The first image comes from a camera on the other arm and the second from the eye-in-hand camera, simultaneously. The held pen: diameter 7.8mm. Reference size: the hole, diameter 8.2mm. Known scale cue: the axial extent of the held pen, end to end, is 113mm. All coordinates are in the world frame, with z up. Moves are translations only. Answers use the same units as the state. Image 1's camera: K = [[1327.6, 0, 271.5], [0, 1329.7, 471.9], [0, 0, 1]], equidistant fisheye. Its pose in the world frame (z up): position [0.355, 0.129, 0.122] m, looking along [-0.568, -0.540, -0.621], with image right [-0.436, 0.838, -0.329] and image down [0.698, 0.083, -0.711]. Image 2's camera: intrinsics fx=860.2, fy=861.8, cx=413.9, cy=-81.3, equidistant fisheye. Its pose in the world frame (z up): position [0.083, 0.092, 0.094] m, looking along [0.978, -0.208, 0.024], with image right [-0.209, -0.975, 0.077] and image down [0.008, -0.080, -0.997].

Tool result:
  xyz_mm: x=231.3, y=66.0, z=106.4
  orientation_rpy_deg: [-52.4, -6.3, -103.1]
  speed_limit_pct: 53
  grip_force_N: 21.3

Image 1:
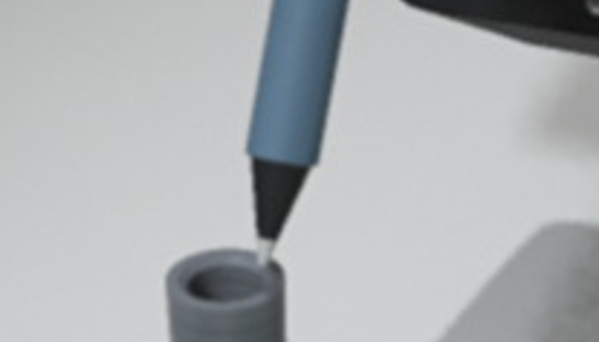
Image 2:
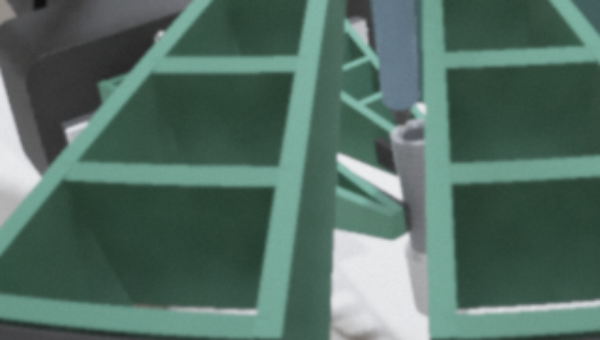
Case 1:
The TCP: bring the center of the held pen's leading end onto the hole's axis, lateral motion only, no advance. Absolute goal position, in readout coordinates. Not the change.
x=232.5, y=62.4, z=107.6

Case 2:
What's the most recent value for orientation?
[-52.4, -6.3, -103.1]
